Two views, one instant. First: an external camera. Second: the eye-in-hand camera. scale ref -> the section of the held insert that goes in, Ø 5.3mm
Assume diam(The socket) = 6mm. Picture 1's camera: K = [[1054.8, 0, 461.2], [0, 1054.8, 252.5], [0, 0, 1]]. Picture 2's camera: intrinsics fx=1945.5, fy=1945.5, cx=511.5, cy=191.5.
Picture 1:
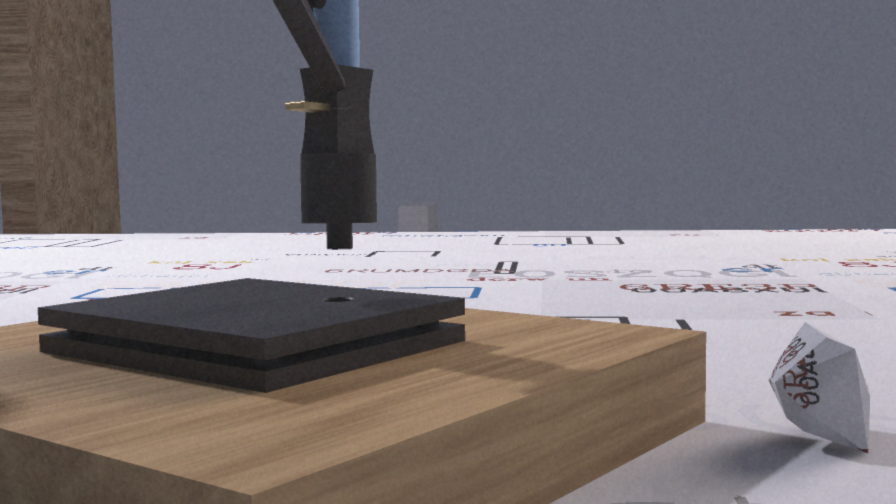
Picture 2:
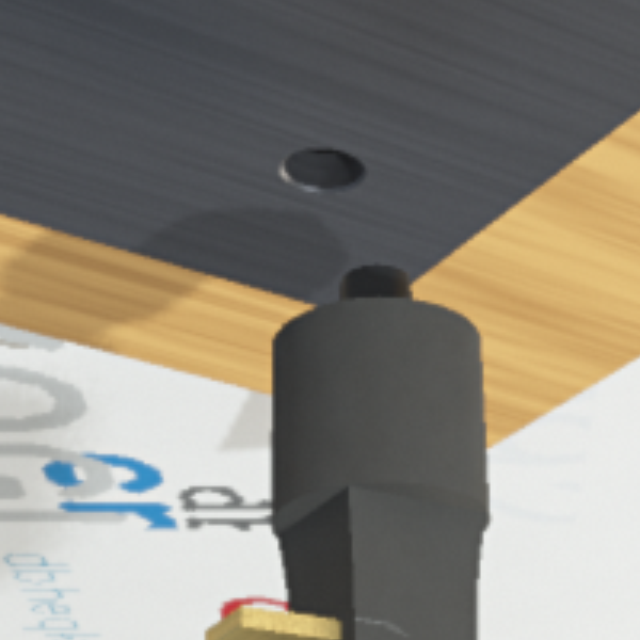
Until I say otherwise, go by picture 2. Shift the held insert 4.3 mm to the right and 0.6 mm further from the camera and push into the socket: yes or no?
No. That move goes the wrong way. Swing the held insert's rear end 3° to the left, pivoting on its tip. Shift the held insert 4.3 mm to the left and 0.6 mm further from the camera. Then guide it straight in.
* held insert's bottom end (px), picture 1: [339, 249]
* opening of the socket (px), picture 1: [338, 299]
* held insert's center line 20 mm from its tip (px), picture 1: [338, 149]
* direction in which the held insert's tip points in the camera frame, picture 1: [0.01, 1.00, 0.04]
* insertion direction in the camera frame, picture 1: [0.01, 1.00, 0.10]
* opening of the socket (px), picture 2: [323, 171]
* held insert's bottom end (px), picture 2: [375, 281]
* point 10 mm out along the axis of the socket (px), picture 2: [316, 287]
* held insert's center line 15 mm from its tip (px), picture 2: [379, 470]
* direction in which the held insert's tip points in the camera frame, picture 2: [-0.06, -0.86, 0.51]
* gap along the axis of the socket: 9.6 mm
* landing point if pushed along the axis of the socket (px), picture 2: [380, 170]
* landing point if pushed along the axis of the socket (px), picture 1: [340, 296]
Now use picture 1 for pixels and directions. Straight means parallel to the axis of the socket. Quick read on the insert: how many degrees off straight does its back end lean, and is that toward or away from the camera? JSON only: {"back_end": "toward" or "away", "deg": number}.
{"back_end": "away", "deg": 3}
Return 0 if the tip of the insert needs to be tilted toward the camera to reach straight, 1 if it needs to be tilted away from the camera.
1
